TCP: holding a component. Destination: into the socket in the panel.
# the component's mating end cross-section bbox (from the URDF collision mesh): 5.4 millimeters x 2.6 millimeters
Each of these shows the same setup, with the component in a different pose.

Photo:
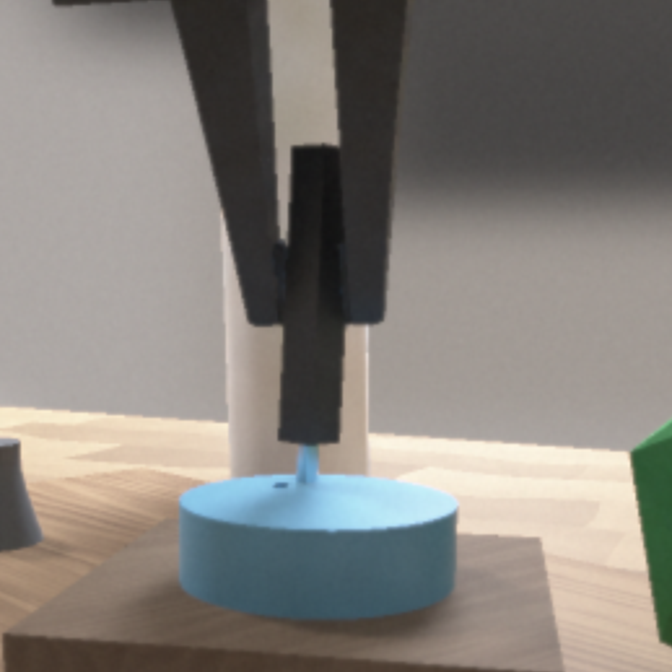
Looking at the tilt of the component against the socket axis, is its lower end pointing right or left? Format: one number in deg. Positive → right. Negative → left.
-2
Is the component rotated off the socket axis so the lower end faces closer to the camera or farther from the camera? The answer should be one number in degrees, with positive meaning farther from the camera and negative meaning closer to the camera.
-1
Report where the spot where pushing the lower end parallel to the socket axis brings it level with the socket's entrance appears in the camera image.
[307, 482]
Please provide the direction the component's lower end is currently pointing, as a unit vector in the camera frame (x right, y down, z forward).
[-0.05, 1.00, 0.09]
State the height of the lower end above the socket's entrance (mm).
0.2

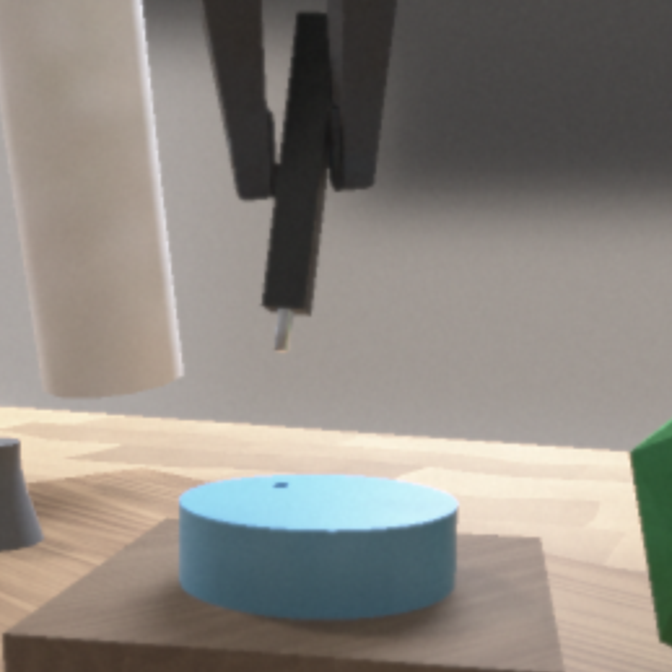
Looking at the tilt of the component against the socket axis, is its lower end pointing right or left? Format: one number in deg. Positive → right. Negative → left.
-6
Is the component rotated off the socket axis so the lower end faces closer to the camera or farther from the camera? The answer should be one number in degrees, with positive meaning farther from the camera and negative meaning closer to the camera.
-8
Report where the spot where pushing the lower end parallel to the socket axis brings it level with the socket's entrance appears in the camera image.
[280, 485]
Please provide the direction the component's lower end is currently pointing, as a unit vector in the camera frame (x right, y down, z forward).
[-0.12, 0.99, -0.05]
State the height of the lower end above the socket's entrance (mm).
27.7

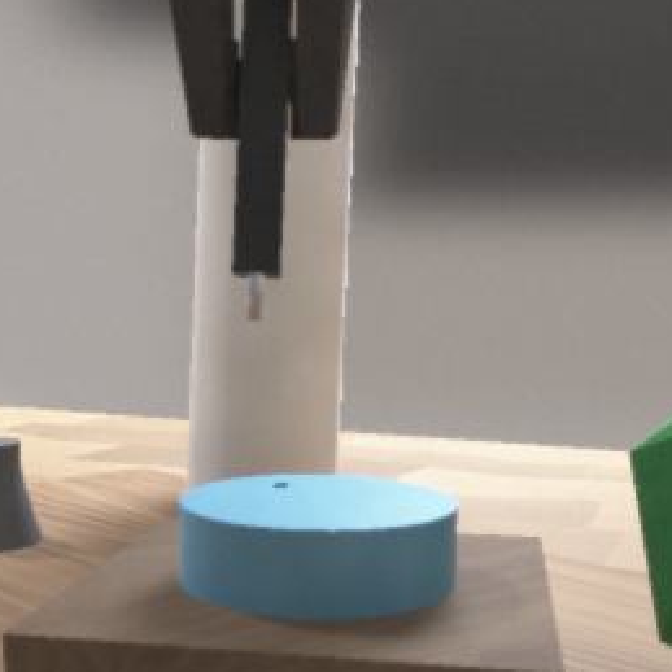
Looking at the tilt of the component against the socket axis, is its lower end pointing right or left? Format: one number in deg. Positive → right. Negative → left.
-2
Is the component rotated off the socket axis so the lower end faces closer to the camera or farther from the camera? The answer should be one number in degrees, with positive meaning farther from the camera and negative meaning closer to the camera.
-5
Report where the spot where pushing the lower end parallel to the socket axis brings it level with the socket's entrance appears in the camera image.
[253, 509]
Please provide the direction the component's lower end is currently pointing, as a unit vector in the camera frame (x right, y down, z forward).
[-0.05, 1.00, 0.01]
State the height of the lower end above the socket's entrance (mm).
34.7

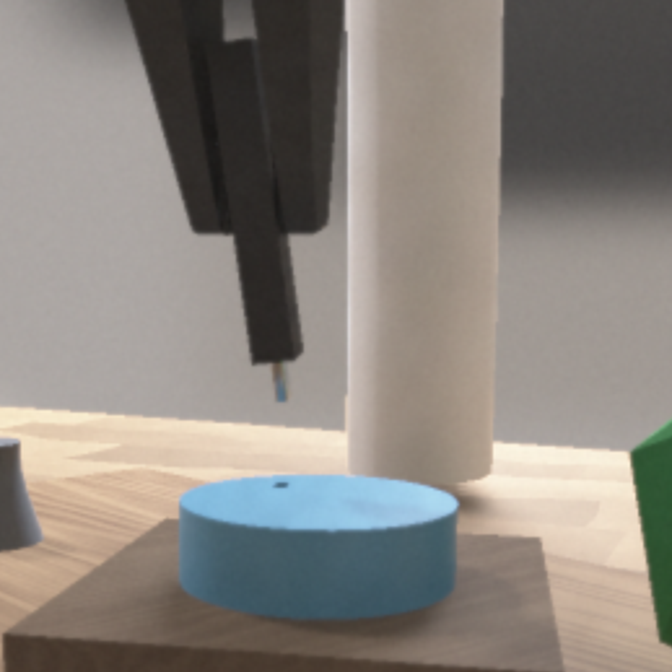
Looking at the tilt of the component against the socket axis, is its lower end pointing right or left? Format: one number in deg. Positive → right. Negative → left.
+8
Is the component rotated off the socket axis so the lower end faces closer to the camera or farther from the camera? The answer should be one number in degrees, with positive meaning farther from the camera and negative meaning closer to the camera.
+6
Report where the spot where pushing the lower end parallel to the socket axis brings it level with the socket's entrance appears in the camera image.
[283, 489]
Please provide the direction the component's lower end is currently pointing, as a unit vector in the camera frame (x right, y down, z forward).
[0.13, 0.97, 0.20]
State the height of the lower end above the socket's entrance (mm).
18.5

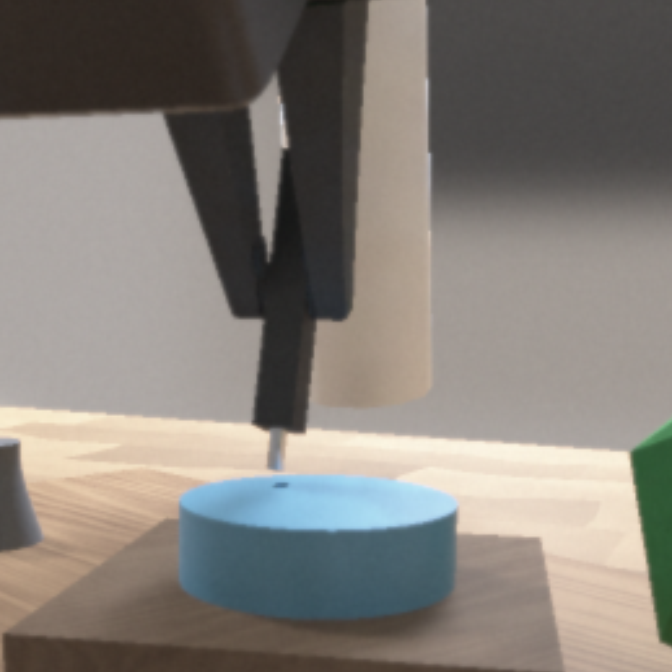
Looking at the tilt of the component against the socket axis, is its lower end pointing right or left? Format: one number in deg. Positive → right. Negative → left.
-5
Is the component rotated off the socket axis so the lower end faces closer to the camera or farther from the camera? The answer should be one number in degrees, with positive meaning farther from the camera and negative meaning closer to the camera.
-15
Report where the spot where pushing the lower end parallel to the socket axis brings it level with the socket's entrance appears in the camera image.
[274, 483]
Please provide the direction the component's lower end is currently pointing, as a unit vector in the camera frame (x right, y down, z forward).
[-0.10, 0.98, -0.17]
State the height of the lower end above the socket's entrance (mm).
2.9

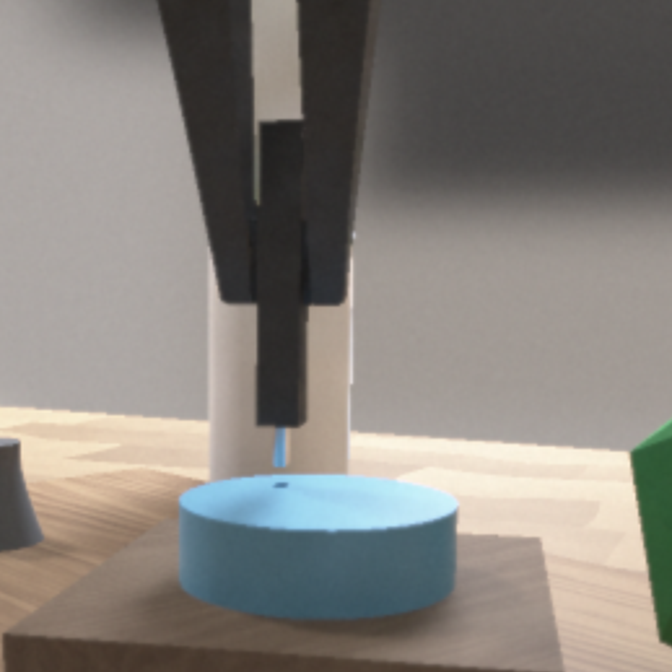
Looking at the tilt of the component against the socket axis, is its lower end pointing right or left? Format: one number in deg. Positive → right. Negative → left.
0
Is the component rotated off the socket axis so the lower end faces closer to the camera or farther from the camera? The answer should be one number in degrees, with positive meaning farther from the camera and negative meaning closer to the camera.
0
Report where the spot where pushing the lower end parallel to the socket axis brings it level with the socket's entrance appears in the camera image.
[281, 485]
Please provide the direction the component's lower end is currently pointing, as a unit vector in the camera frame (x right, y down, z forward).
[-0.01, 1.00, 0.10]
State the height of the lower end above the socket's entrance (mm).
4.3

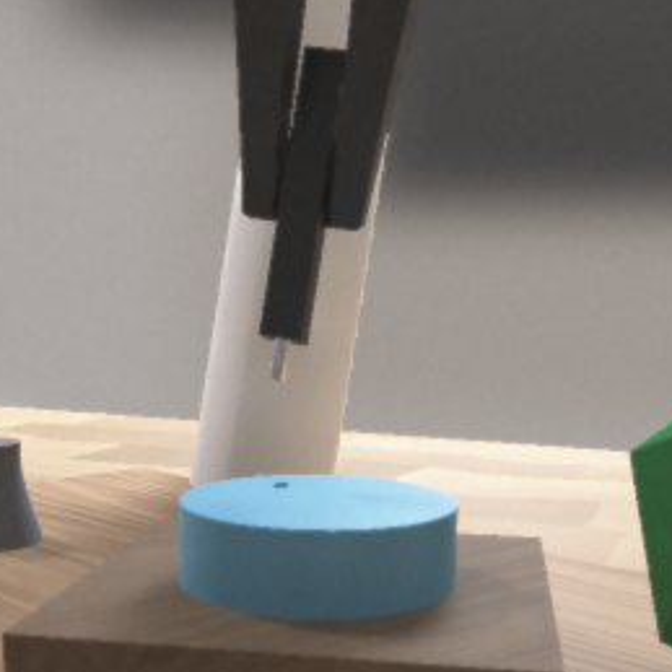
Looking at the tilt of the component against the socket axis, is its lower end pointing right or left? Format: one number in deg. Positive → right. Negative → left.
-8
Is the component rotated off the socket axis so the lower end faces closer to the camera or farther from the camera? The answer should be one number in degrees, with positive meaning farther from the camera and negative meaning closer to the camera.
-8
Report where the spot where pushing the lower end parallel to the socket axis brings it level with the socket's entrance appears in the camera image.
[276, 482]
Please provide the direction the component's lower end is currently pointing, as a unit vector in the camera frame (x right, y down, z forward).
[-0.16, 0.99, -0.05]
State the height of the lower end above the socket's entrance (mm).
21.6
